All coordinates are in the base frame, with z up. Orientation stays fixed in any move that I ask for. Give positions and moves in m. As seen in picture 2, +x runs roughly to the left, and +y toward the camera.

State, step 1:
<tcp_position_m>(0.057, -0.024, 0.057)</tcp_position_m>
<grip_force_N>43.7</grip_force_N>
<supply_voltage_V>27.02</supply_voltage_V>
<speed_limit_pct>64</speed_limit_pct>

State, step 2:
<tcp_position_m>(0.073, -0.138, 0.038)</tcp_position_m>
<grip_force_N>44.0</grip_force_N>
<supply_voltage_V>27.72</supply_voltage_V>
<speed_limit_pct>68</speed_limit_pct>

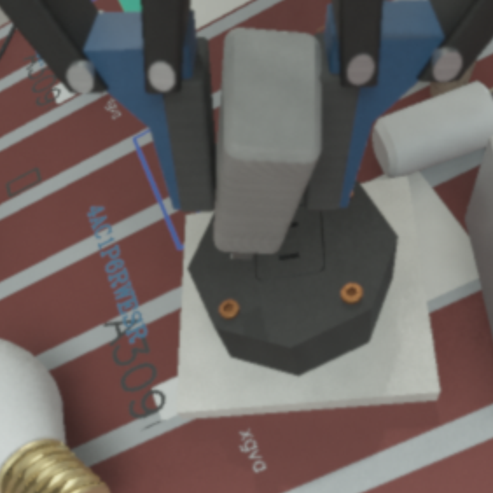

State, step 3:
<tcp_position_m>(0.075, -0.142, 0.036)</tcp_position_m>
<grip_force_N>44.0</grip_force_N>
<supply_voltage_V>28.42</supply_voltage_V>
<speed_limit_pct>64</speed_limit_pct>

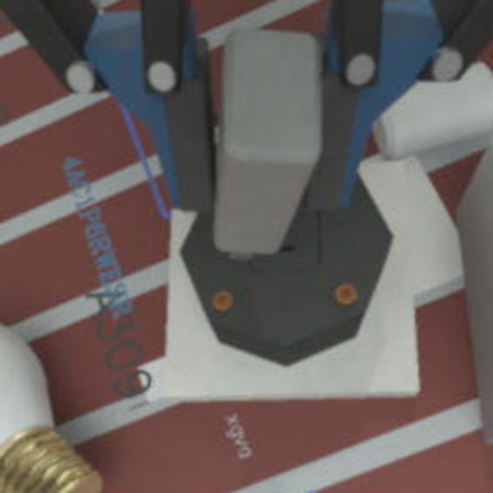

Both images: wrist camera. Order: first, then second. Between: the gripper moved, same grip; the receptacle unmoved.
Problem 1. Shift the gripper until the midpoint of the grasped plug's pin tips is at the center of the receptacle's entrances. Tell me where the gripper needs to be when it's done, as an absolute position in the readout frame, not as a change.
(0.062, -0.150, 0.024)
